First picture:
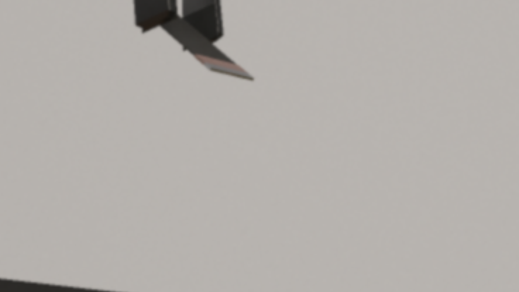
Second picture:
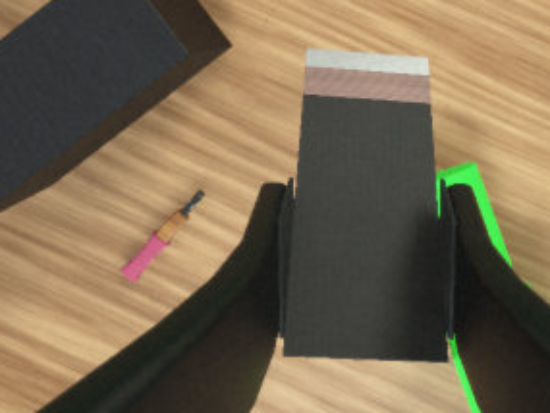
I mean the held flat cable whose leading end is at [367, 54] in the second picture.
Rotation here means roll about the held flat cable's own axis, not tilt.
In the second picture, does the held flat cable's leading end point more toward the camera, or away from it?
Away
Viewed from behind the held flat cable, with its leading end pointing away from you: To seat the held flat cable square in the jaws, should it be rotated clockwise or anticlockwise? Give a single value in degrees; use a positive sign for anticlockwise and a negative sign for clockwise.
6.9
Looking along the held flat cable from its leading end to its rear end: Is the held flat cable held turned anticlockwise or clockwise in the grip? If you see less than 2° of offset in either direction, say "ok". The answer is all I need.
Anticlockwise
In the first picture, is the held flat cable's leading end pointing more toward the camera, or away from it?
Toward
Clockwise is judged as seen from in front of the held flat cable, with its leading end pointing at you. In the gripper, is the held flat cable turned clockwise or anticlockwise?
Anticlockwise
